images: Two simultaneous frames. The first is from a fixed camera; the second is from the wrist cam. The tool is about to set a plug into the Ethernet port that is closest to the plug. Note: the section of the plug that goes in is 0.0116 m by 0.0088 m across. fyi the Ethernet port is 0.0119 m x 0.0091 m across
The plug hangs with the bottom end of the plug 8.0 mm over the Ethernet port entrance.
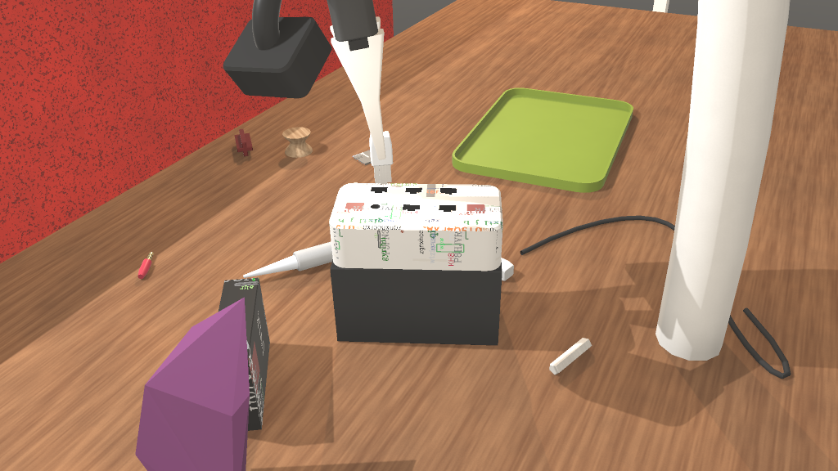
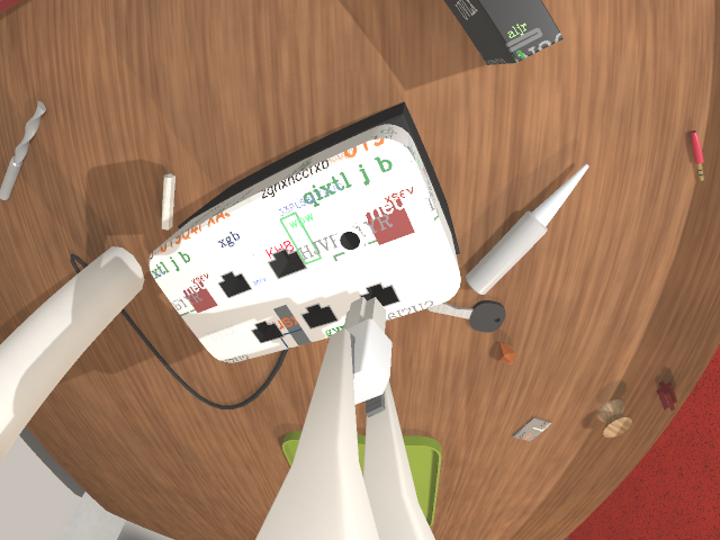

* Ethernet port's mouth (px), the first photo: (379, 189)
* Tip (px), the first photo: (383, 181)
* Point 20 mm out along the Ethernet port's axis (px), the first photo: (377, 164)
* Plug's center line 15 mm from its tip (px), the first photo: (381, 162)
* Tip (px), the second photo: (366, 310)
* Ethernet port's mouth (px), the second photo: (379, 298)
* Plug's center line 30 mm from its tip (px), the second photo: (356, 374)
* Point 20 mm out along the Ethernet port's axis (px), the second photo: (374, 334)
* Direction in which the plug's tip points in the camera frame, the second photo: [0.10, -0.50, 0.86]
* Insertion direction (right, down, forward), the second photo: [0.12, -0.50, 0.86]
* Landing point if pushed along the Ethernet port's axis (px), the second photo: (369, 297)
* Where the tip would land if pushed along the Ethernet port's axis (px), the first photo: (383, 190)
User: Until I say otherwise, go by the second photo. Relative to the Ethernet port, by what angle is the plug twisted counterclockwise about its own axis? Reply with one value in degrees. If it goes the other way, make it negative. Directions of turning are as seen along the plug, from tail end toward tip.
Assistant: 10
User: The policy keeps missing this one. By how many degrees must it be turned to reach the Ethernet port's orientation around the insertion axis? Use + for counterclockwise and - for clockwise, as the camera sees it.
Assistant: -10°
